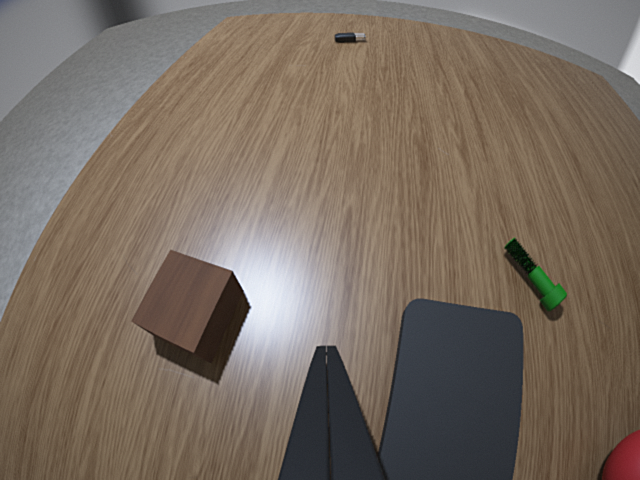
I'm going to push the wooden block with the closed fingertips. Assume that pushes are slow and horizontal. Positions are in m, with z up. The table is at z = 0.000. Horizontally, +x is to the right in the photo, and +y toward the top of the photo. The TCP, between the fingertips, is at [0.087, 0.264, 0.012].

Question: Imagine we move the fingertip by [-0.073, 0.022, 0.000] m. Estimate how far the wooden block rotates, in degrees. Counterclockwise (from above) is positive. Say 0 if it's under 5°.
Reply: 0

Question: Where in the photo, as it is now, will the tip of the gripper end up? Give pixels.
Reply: [201, 310]

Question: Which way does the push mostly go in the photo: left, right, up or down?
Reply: left

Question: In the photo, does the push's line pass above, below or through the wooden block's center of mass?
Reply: Through it
